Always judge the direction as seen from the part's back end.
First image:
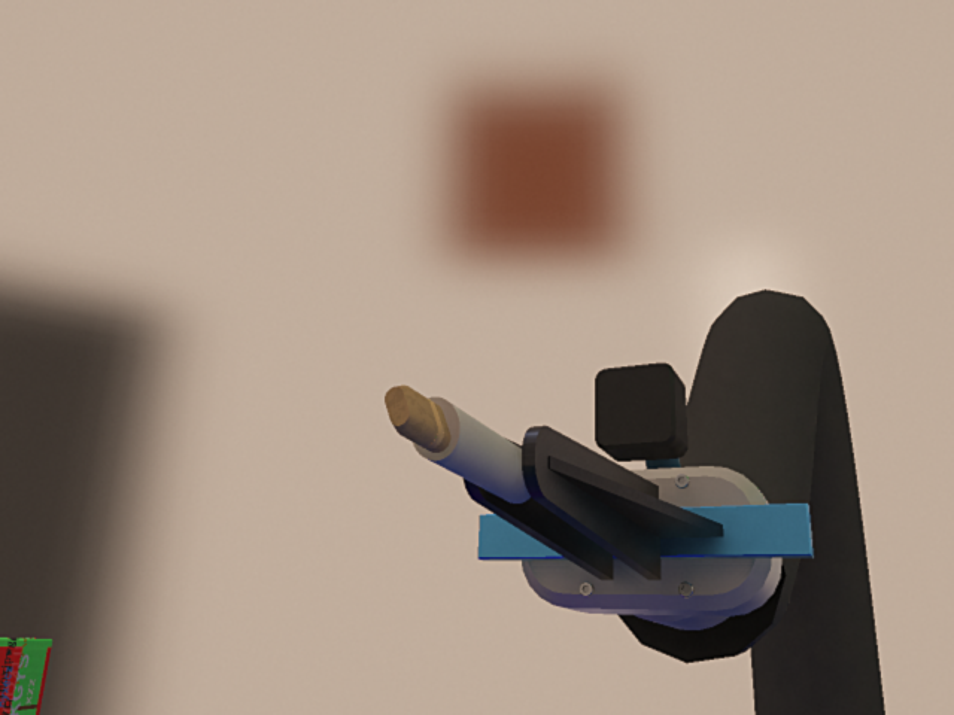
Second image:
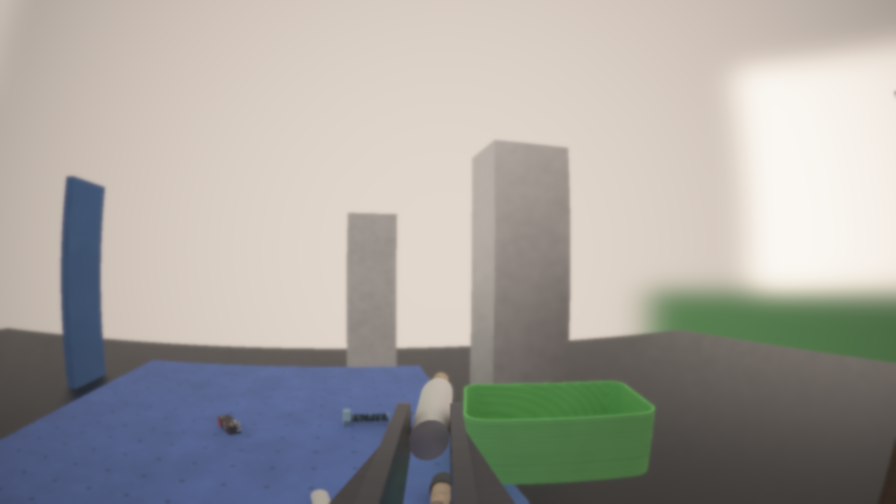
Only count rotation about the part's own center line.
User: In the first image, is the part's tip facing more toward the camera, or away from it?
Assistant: Toward
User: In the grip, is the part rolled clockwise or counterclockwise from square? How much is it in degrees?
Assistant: Clockwise, 24 deg
